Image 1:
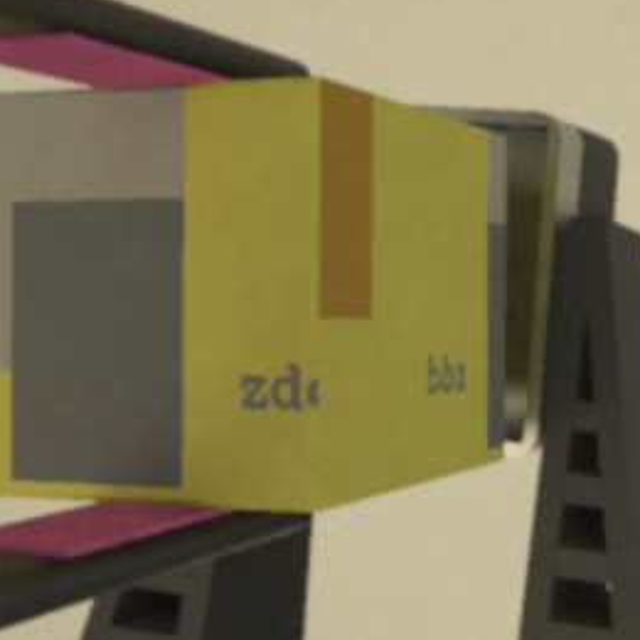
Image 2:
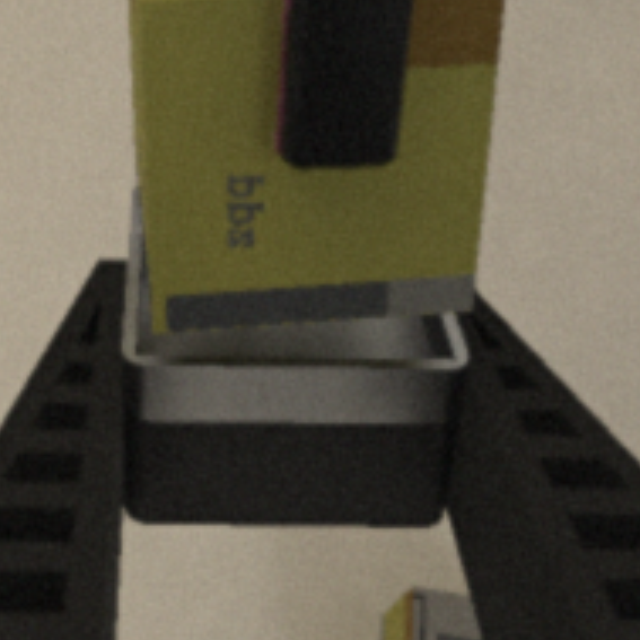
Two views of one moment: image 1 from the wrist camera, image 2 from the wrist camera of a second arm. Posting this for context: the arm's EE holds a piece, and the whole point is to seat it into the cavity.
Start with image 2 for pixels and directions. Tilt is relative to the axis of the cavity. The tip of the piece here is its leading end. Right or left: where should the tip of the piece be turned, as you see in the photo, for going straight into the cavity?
left

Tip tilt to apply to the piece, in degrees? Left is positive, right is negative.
+2.1°

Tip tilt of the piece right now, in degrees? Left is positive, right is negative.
-2.1°

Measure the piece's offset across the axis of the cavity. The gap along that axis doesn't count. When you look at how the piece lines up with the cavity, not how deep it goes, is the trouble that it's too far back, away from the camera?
No

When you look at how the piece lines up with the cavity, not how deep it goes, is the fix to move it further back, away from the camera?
Yes

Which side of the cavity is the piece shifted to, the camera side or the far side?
The camera side, 2.9 mm.

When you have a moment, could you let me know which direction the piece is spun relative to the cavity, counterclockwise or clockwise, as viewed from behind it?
Counterclockwise

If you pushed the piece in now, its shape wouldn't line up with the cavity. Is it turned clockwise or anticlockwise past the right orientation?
It's turned anticlockwise past it.
